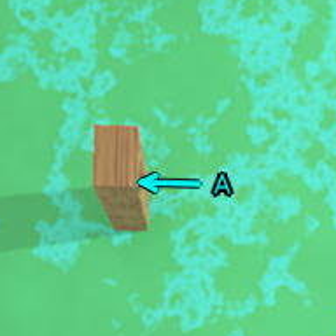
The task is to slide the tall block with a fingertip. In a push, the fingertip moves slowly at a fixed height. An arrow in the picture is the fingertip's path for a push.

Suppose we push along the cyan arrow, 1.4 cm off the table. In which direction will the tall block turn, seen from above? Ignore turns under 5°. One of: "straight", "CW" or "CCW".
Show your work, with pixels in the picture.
The push goes from (198, 183) to (141, 182).
In the picture, it goes mostly left.
The center of mass is at (124, 185). Projected to the push's height, it's at (130, 203).
The push's line passes above the center of mass.
Pushing left, above the center of mass, turns it counterclockwise.
Answer: CCW
